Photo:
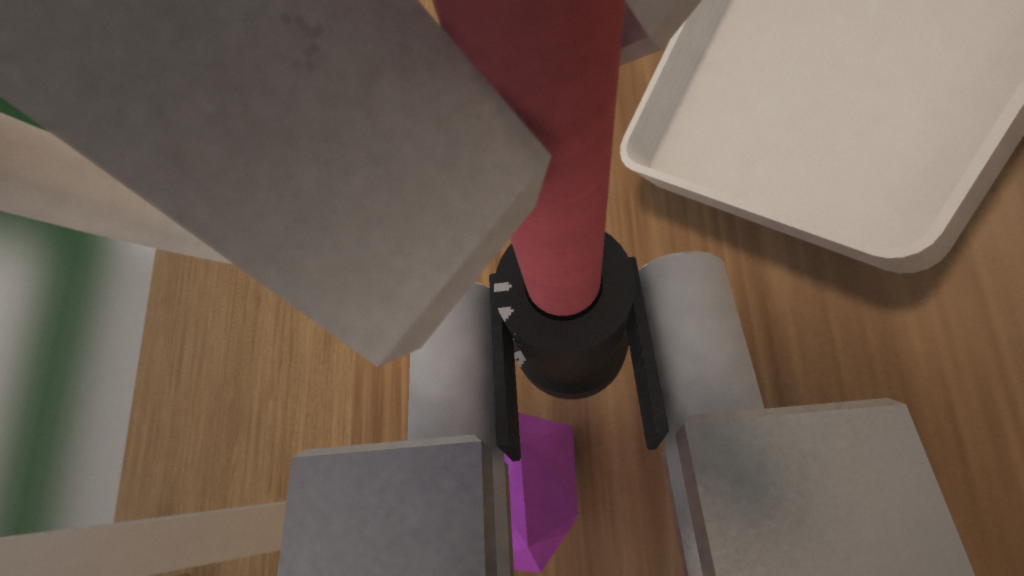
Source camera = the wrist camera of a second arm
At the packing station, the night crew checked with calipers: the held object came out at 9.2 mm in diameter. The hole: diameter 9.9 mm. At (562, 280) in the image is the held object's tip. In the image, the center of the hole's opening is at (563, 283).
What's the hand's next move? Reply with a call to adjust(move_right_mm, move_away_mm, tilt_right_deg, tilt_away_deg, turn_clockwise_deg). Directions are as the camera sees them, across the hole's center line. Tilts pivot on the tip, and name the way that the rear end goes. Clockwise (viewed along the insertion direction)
adjust(0.0, 0.0, 0, 0, 0)
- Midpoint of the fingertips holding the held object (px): (575, 131)
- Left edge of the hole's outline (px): (524, 287)
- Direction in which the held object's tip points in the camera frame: [0.13, 0.32, 0.94]
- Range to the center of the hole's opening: 6.5 cm
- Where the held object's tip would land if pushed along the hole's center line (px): (563, 283)
